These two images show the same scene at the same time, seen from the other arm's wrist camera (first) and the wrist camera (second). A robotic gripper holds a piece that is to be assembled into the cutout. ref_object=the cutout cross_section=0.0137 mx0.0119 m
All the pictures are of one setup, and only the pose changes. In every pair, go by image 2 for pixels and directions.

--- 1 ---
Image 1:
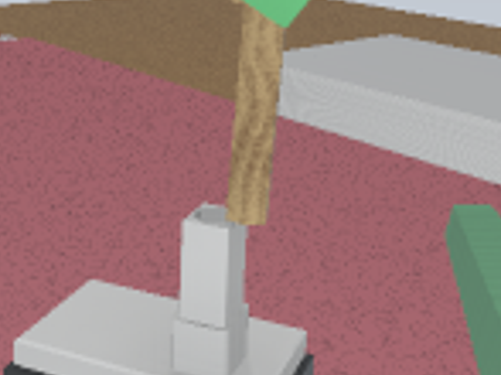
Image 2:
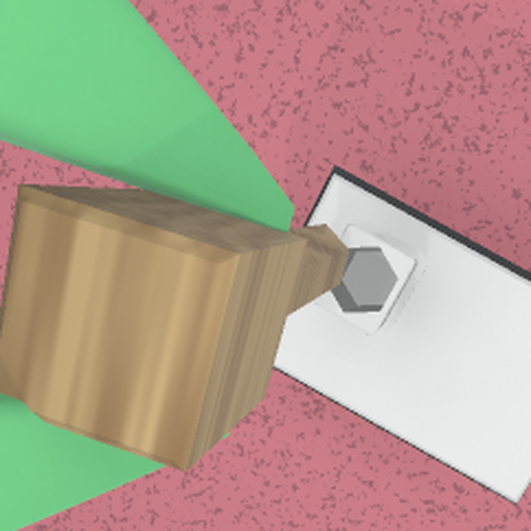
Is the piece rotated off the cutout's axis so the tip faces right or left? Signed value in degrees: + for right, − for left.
+2.9
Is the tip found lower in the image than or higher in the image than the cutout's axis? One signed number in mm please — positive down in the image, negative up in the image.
-4.0
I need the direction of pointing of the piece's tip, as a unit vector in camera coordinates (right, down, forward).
[0.20, -0.27, 0.94]

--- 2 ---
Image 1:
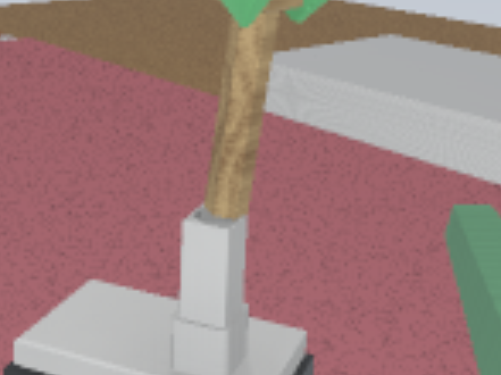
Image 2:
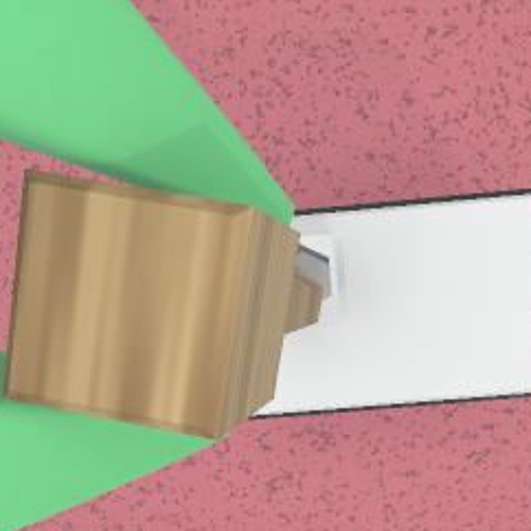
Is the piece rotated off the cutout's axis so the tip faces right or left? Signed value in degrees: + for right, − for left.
+5.7
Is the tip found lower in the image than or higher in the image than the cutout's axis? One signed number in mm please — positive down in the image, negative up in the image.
+4.0
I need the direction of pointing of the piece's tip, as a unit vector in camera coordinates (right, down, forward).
[0.13, -0.16, 0.98]

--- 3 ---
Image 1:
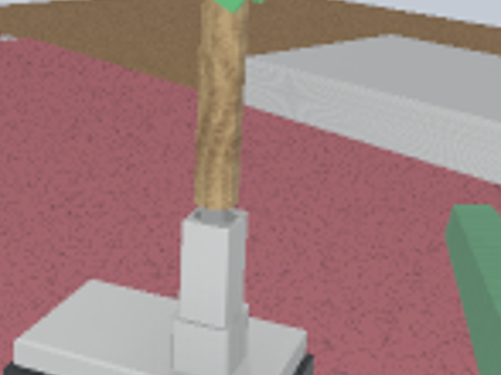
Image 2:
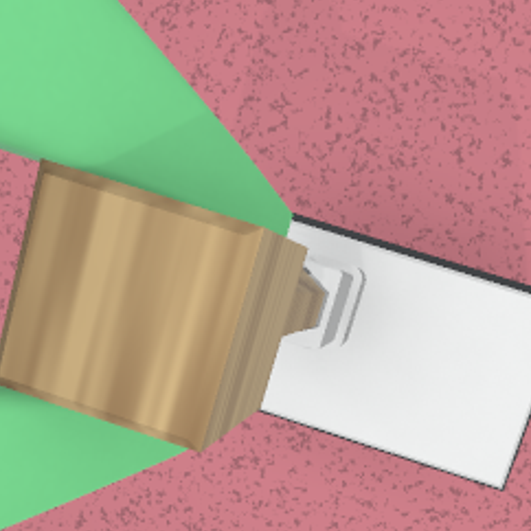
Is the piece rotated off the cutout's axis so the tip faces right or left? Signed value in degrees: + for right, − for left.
0.0
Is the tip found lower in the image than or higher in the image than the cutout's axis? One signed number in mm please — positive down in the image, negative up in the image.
0.0
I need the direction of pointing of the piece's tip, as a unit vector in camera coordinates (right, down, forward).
[0.13, -0.16, 0.98]

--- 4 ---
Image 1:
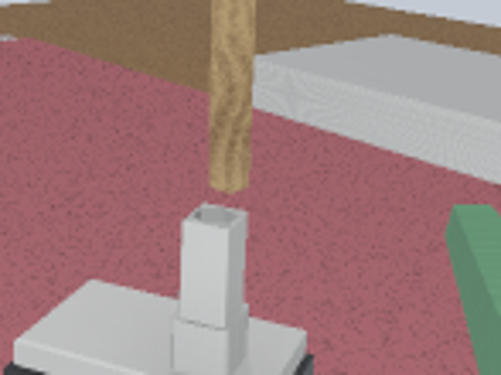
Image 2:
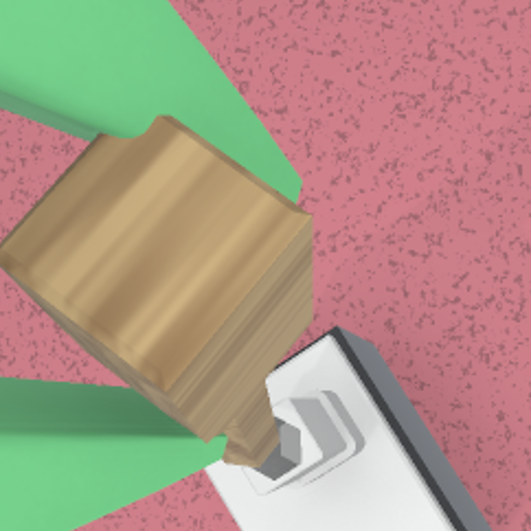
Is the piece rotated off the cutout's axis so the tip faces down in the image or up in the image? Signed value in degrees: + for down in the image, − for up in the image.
+10.6
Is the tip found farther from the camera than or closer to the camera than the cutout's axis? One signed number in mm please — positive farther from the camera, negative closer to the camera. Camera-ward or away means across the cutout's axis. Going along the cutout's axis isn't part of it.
+1.5
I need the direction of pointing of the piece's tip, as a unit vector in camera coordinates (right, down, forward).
[0.01, 0.19, 0.98]

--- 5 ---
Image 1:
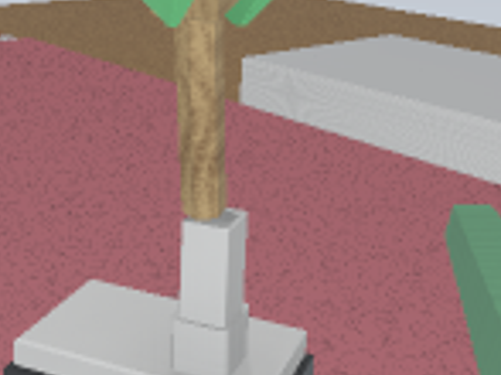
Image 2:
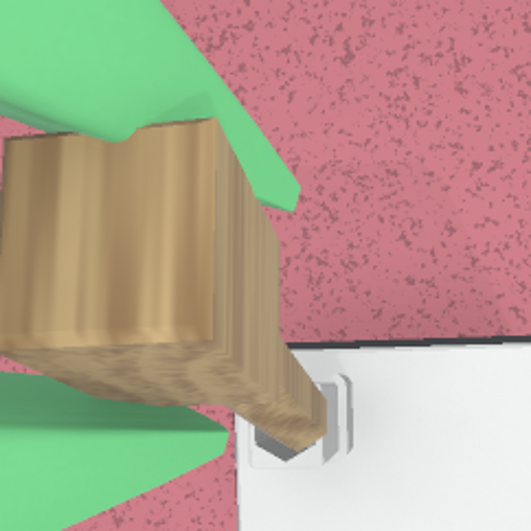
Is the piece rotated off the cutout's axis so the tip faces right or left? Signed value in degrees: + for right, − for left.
+1.3
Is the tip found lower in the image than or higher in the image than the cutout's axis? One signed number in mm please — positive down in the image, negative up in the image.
-1.8
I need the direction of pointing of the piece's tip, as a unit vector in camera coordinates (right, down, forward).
[0.16, 0.16, 0.97]
